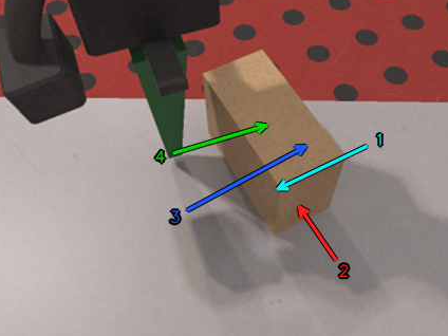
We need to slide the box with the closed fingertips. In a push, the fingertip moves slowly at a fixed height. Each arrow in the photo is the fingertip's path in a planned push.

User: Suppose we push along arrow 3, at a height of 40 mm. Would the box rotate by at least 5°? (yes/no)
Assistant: yes
